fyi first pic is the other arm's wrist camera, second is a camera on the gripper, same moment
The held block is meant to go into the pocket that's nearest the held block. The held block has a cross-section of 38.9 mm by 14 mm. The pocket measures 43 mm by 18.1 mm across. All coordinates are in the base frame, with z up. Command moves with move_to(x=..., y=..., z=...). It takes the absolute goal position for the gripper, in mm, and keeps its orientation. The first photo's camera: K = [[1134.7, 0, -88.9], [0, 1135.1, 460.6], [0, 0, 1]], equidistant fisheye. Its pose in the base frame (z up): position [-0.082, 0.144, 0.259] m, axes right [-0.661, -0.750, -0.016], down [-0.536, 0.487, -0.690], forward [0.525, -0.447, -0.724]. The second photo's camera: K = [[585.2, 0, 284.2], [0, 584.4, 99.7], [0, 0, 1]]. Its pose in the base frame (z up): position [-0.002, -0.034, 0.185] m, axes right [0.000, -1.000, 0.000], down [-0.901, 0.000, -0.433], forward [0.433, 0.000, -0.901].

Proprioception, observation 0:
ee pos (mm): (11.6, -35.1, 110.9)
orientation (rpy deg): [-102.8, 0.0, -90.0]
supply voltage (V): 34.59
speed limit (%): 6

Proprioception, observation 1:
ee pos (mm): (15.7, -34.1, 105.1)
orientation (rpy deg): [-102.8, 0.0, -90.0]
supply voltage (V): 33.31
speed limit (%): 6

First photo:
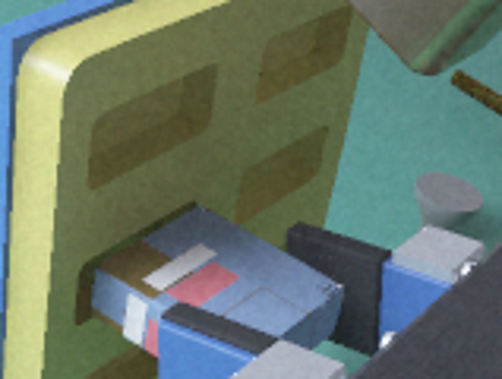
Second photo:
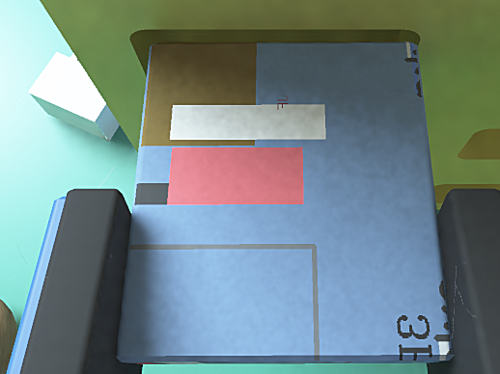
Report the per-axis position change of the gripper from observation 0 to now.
(4.1, 1.0, -5.8)
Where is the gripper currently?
(15.7, -34.1, 105.1)
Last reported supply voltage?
33.31 V
